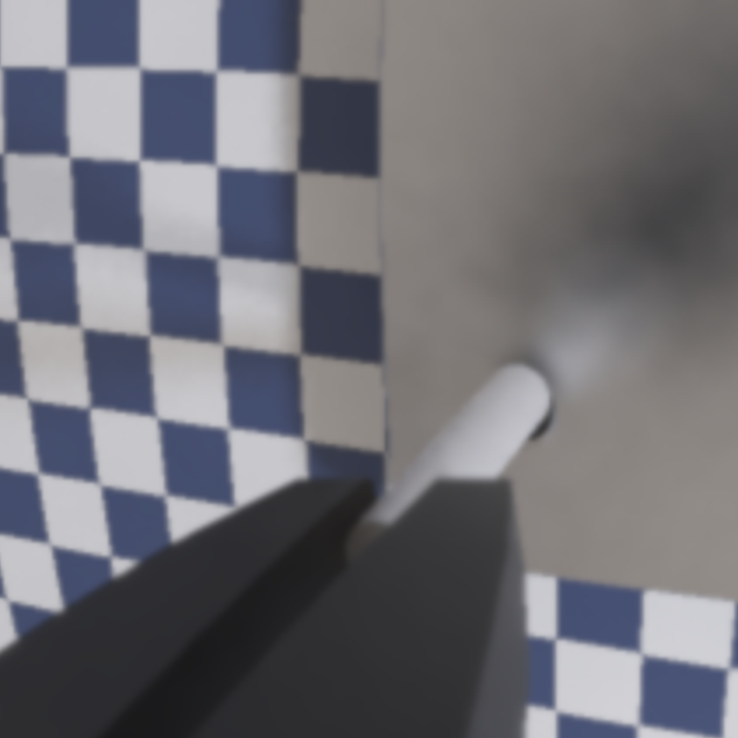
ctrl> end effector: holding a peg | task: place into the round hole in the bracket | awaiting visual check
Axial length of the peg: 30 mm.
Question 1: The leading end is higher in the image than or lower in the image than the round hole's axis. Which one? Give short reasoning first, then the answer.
Leading end at (518, 395), round hole at (519, 413)
Gap along the axis ≈ 1.4 mm
Pushed straight in, it lands at (523, 390)
Its miss has a component of 23.7 px toward the top of the picture
Scale that way ≈ 10.4 px/mm
Offset = 23.7 / 10.4 = 2.3 mm
=> Higher

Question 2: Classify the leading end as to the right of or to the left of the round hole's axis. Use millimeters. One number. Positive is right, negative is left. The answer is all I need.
0.7
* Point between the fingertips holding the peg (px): (415, 518)
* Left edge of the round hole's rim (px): (488, 414)
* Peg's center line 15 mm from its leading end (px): (458, 466)
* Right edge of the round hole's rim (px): (550, 413)
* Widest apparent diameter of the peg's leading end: 64 px
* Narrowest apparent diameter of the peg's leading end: 57 px
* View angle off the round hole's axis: 30°
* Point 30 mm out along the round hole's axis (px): (388, 575)
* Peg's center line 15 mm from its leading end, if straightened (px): (458, 466)
